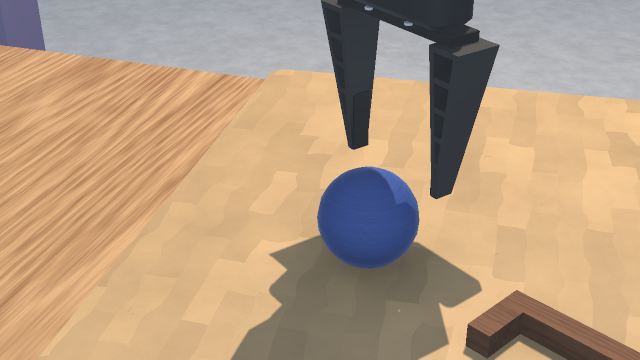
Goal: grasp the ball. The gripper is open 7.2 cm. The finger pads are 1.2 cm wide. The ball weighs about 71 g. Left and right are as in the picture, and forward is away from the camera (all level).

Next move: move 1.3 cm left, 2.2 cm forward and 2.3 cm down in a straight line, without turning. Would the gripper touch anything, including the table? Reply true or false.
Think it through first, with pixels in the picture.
Path of the gripper's tip: (397, 169) to (372, 185)
Height above the table: 5.2 cm to 2.8 cm
After 1.6 cm, a finger hits the ball at (416, 202).
Answer: true
